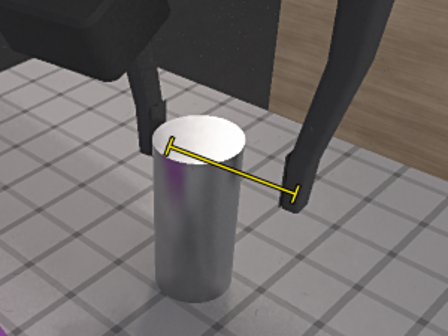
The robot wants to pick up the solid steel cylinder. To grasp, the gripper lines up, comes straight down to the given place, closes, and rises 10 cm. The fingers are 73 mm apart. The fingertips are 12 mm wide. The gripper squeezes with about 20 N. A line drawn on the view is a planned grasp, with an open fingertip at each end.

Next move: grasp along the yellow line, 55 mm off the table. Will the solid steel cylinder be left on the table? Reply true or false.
true
